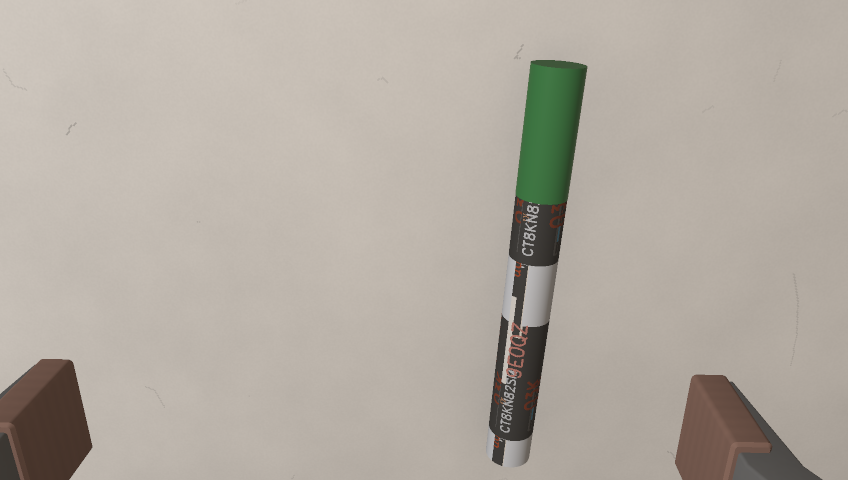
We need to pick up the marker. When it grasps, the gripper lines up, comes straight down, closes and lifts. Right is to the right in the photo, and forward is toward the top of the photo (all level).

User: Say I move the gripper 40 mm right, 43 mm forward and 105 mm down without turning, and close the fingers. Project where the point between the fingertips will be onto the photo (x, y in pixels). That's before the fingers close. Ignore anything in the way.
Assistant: (543, 72)

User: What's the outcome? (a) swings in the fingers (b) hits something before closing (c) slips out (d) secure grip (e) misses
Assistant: d
